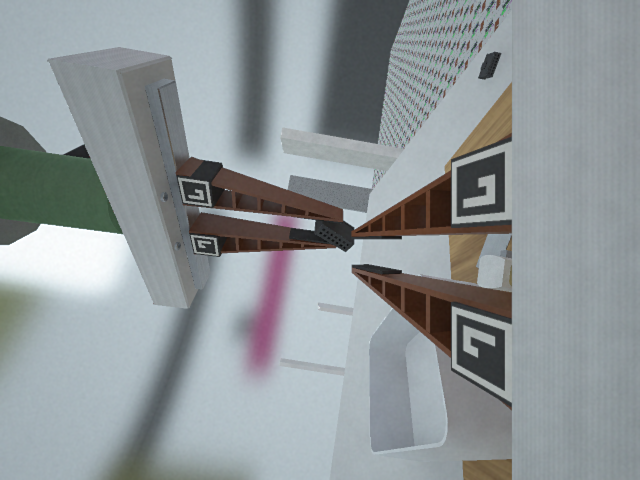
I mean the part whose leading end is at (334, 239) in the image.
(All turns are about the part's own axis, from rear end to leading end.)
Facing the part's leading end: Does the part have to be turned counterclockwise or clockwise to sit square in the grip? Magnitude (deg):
Counterclockwise, 28°

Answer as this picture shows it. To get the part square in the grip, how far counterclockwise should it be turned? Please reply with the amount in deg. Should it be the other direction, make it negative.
28
